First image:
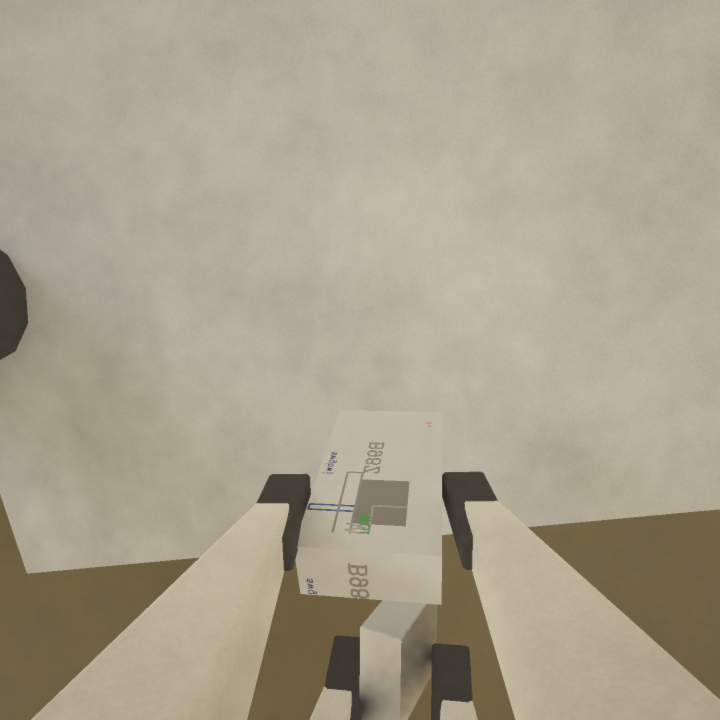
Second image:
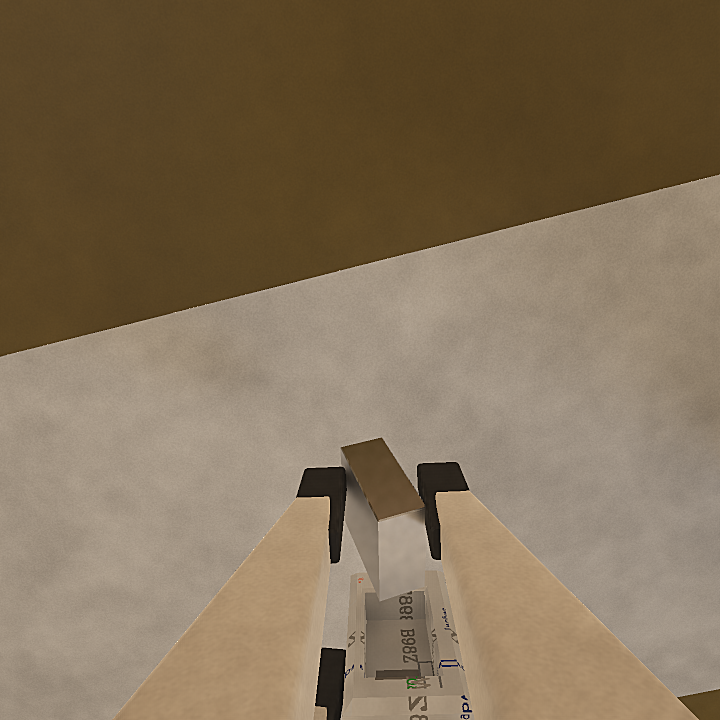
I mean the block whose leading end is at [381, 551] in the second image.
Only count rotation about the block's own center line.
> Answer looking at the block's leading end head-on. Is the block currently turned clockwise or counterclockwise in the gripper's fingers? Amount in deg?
19° clockwise

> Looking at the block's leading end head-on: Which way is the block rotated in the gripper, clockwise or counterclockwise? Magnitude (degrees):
19° clockwise

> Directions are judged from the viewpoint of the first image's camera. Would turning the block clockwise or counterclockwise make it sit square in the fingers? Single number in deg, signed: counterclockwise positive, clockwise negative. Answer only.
19
